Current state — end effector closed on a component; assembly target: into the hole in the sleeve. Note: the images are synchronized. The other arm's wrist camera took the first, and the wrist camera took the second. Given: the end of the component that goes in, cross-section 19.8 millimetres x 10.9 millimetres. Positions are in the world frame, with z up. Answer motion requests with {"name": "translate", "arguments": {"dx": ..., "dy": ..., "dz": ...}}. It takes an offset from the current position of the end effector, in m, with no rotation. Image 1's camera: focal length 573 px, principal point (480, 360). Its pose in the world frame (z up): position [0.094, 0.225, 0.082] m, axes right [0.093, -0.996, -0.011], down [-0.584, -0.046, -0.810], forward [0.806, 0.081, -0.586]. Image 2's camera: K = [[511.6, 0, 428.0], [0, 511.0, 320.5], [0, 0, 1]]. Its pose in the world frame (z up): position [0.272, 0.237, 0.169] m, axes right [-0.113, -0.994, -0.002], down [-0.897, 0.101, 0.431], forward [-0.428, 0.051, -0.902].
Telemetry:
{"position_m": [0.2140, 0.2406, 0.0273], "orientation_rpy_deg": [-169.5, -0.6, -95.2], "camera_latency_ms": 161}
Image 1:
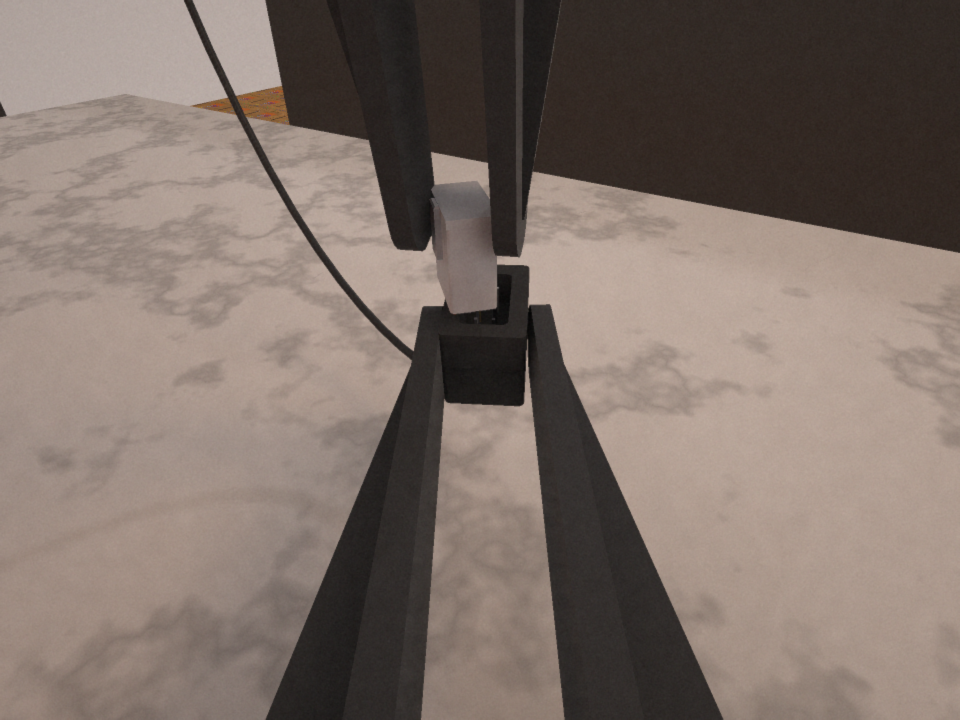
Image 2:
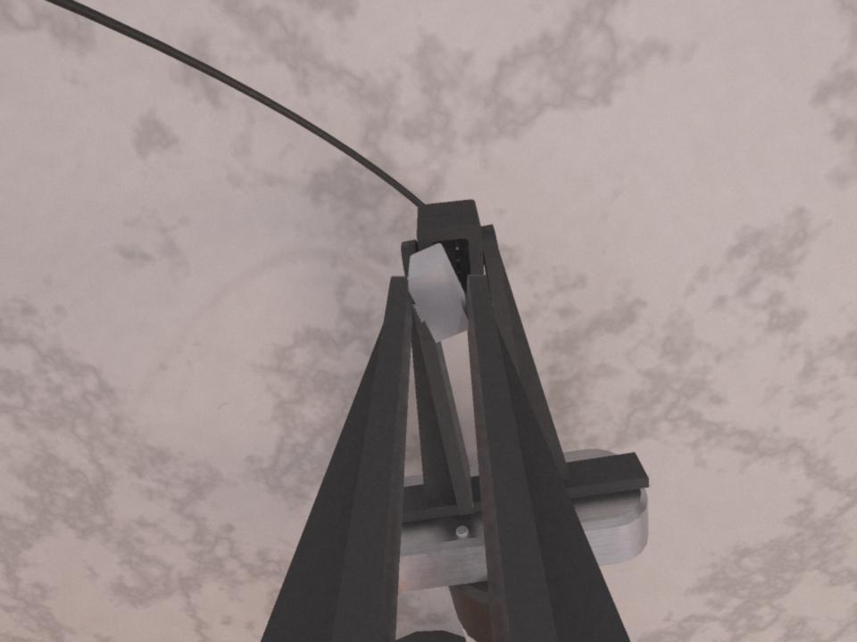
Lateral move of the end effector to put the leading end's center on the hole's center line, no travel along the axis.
{"name": "translate", "arguments": {"dx": 0.0007, "dy": -0.0049, "dz": 0.0001}}
